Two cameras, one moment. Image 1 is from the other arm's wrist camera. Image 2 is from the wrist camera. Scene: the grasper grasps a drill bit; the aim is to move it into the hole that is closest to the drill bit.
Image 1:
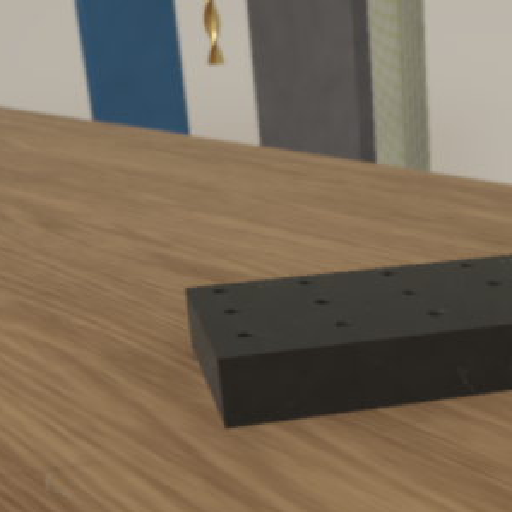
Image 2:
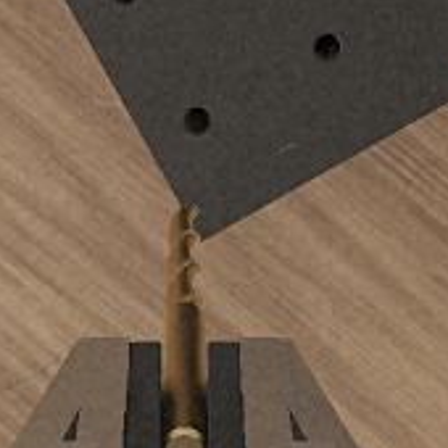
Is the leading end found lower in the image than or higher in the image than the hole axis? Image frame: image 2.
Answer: higher
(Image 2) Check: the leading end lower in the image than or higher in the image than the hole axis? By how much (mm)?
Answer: 4.4 mm higher
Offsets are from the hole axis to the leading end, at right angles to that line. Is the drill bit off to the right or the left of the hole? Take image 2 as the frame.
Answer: It's off to the left.
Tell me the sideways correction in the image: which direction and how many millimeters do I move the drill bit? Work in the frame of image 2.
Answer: Right, 2.1 mm
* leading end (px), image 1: (216, 64)
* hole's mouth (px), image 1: (246, 334)
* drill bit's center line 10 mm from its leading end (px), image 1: (211, 13)
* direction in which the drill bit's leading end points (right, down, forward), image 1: [0.03, 0.92, 0.40]
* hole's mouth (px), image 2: (197, 120)
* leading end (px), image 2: (184, 214)
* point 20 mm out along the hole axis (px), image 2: (199, 157)
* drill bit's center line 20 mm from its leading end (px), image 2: (184, 283)
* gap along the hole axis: 57.7 mm
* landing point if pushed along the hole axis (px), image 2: (184, 91)
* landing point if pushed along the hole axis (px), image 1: (244, 329)
